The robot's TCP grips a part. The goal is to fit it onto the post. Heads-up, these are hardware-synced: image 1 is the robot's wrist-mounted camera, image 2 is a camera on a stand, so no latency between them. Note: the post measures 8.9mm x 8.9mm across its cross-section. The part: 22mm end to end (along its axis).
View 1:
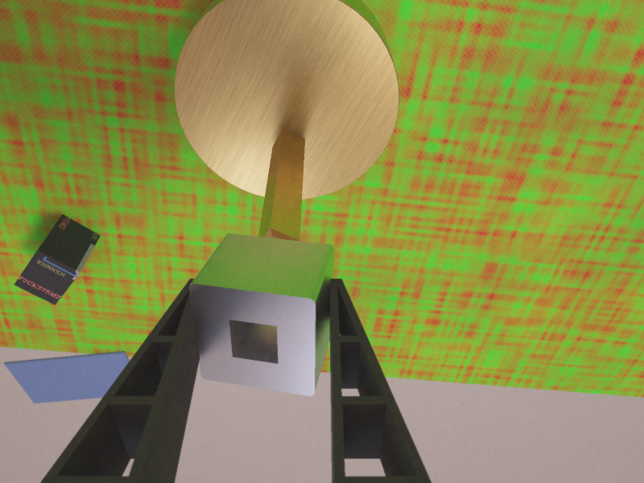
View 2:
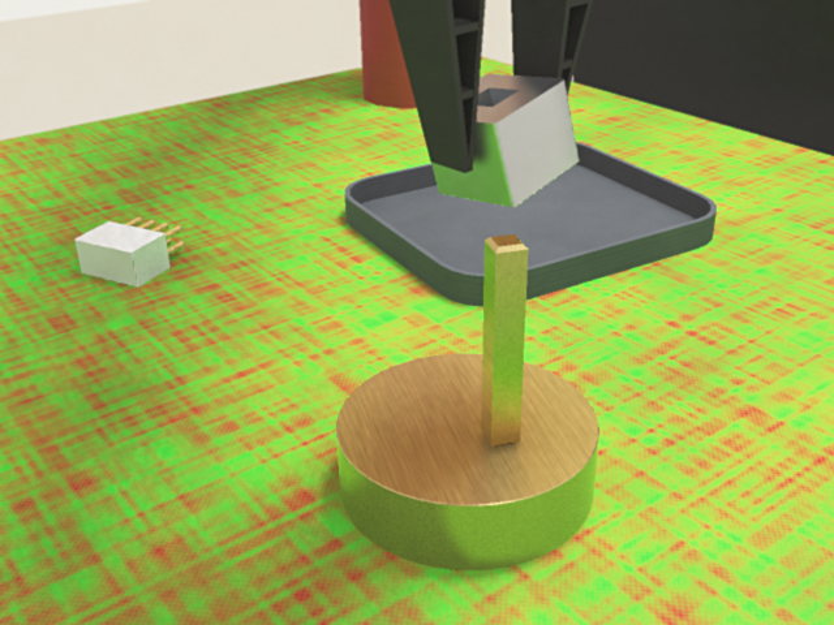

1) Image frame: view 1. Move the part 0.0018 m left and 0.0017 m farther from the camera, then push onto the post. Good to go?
Not yet. Swing the part's tail end 12 deg right and 6 deg farther from the camera, pivoting on its leading end. Roll it 29 deg clockwise, as seen from its tail end. Then make that move, and push it straight on.

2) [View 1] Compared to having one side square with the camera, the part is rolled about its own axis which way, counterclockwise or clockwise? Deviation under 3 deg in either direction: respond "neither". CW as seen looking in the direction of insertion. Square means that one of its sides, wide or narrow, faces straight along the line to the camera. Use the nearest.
Counterclockwise

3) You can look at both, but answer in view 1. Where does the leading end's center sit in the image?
(280, 284)

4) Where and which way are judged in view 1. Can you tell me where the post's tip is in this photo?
(277, 248)

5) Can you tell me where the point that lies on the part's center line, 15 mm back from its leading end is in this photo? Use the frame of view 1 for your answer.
(263, 322)

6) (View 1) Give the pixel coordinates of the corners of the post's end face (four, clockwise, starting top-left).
(271, 235), (293, 244), (282, 260), (261, 251)

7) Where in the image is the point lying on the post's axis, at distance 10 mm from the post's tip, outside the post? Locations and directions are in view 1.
(274, 272)

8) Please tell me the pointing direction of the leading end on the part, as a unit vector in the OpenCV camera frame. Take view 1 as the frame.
[0.20, -0.49, 0.85]

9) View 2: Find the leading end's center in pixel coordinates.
(508, 177)

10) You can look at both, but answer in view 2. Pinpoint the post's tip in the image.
(506, 240)

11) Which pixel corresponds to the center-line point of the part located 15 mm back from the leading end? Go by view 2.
(496, 123)

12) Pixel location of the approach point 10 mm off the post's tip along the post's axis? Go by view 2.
(507, 204)

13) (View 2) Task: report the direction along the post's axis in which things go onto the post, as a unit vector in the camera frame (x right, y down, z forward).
[0.02, 0.88, 0.48]

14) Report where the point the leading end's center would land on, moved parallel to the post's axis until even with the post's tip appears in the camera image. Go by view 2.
(506, 236)

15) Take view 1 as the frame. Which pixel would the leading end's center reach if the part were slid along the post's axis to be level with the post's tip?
(284, 243)

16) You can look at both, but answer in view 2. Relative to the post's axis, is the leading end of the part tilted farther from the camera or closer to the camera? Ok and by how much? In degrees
4 deg farther

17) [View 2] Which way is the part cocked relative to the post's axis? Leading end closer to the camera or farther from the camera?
Farther

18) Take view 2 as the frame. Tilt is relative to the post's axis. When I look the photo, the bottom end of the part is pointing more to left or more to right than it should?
right

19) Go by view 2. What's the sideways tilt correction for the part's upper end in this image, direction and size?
Right, 13°
